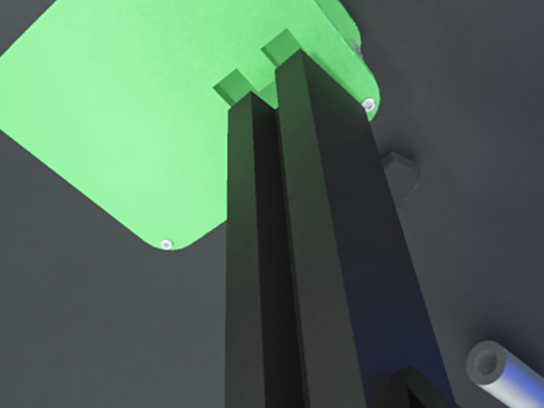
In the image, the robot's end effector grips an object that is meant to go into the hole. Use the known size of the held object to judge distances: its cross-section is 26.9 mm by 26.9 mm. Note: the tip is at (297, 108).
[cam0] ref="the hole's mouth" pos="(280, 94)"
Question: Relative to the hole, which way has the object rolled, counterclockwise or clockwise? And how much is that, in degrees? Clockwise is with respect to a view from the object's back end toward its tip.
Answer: Counterclockwise, 4°
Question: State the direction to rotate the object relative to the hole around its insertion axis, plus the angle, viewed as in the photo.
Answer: clockwise, 4°
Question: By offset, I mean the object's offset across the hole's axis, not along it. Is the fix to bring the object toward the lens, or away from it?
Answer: Toward the lens, 1.6 mm.
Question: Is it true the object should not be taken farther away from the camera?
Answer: Yes
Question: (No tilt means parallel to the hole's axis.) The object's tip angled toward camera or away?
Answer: toward
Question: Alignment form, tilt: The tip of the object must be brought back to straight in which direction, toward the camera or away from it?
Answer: The tip must be brought back 12° away from the camera.
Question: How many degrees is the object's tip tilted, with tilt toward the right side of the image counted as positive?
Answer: -6°
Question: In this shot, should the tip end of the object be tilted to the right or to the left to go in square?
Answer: It should be tilted to the right.
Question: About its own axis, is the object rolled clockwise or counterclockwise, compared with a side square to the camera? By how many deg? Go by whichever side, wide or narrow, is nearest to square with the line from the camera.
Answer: Counterclockwise, 36°
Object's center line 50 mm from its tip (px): (319, 257)
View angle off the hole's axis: 24°
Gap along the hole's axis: 5.4 mm
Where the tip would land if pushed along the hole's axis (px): (297, 100)
